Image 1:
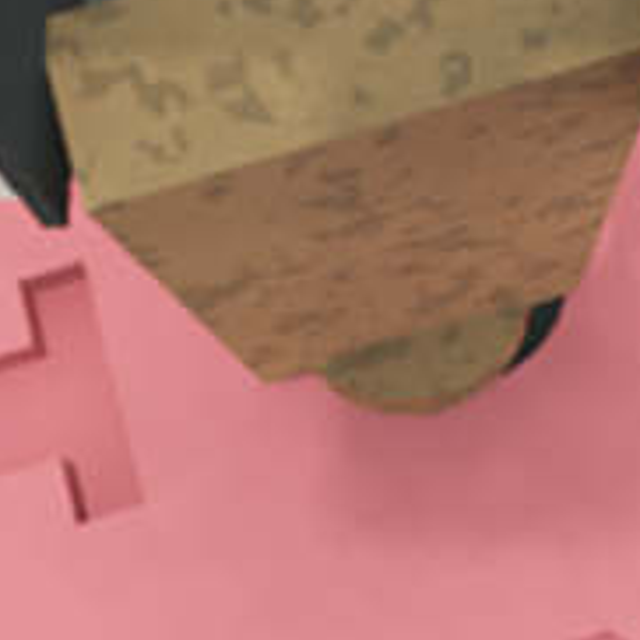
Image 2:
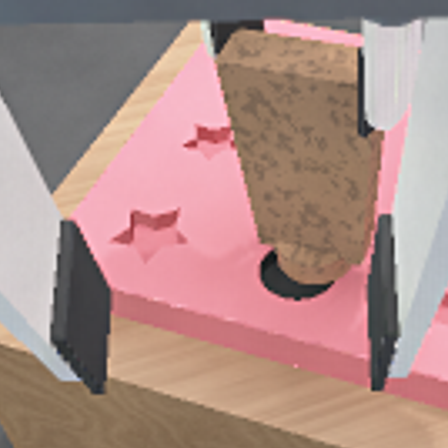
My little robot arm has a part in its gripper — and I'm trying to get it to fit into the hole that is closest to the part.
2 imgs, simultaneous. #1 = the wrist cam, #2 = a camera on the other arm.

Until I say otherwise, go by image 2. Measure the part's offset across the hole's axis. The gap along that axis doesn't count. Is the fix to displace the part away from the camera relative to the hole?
No

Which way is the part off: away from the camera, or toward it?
away

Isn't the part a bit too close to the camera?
No

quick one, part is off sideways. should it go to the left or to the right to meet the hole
to the left

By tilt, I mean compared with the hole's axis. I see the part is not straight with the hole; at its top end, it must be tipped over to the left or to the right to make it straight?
It must be tipped to the right.
